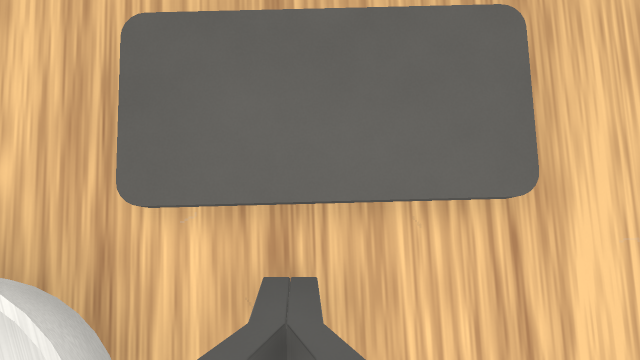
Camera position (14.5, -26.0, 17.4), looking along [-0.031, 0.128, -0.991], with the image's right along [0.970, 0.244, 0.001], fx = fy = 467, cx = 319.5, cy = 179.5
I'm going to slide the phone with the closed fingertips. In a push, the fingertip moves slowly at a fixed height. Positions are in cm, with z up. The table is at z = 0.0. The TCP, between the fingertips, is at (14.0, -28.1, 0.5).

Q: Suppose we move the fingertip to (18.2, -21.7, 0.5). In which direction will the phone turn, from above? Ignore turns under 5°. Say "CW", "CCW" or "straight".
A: CCW
